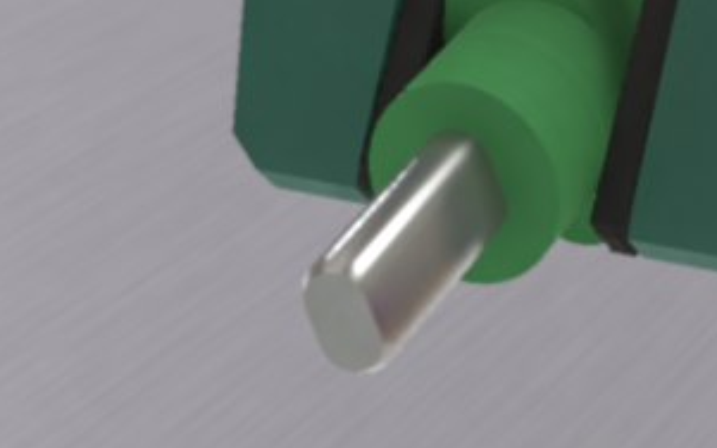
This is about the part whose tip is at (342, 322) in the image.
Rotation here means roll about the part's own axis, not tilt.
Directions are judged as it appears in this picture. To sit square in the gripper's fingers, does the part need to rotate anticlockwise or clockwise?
Clockwise
